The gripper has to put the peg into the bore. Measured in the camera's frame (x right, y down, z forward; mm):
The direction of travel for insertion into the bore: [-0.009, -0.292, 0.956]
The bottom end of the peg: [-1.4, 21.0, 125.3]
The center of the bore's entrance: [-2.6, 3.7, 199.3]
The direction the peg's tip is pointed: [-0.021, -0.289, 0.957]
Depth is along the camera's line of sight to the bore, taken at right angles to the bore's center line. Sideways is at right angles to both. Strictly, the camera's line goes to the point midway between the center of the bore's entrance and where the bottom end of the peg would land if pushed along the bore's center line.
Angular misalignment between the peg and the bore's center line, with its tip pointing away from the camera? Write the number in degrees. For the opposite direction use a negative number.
0
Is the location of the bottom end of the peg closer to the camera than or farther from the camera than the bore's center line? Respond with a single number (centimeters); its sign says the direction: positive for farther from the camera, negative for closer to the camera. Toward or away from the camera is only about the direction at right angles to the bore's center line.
-0.51
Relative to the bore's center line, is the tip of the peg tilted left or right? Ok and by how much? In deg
left, 1°
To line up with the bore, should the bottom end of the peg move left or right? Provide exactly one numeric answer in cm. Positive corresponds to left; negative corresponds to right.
+0.05
